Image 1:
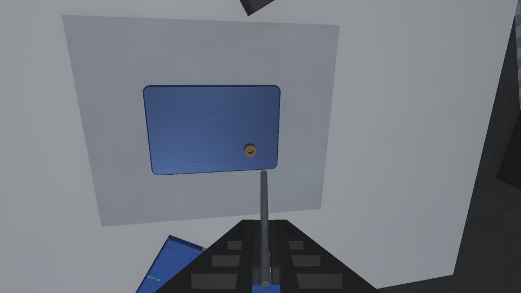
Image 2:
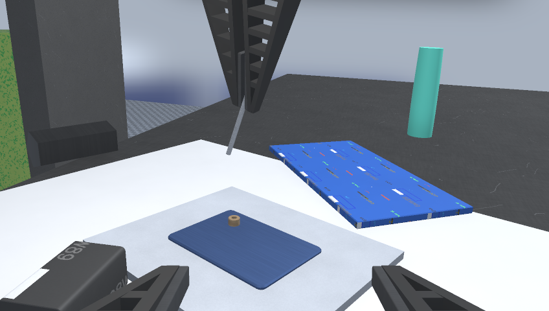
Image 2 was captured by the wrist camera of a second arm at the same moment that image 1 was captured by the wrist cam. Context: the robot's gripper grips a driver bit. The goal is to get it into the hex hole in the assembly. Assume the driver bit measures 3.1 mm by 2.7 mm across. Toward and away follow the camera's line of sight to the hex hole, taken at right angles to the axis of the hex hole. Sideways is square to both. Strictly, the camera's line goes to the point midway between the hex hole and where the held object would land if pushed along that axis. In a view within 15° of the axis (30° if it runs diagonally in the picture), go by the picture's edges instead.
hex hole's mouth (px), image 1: [250, 151]
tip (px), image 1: [263, 172]
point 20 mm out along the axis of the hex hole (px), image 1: [255, 163]
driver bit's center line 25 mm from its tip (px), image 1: [264, 211]
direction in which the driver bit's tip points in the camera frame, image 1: [0.00, -0.55, 0.84]
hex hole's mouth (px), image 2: [234, 217]
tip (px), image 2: [228, 154]
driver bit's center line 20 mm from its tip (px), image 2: [238, 123]
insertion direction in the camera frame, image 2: [-0.03, 0.95, 0.30]
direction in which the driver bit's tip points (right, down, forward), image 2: [-0.32, 0.92, 0.21]
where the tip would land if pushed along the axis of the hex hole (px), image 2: [228, 220]
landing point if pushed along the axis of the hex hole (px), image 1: [250, 143]
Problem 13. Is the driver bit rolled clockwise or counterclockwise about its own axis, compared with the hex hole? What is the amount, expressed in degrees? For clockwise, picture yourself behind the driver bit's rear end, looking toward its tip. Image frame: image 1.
Unclear from this view: somewhere between 32° clockwise and 19° counterclockwise. I'd look again from closer, or from another side.
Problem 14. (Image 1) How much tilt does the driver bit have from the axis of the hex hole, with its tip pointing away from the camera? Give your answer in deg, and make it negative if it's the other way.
-10
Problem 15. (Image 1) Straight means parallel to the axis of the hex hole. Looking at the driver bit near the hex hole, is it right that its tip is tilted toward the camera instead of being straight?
Yes
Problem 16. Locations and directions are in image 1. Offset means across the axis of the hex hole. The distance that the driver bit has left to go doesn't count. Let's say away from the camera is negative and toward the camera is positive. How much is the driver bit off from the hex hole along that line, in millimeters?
+5.2 mm
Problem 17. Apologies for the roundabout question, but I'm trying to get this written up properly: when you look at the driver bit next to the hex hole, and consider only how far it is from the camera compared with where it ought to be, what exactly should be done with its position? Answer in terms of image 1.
Move it farther from the camera
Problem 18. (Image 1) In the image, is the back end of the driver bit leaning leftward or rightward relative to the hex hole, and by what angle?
Leftward, 14°
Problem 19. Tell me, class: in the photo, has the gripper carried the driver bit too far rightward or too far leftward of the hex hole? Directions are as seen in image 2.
It has carried it too far leftward.
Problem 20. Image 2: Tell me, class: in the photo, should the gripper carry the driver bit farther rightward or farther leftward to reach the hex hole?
It should carry it farther rightward.
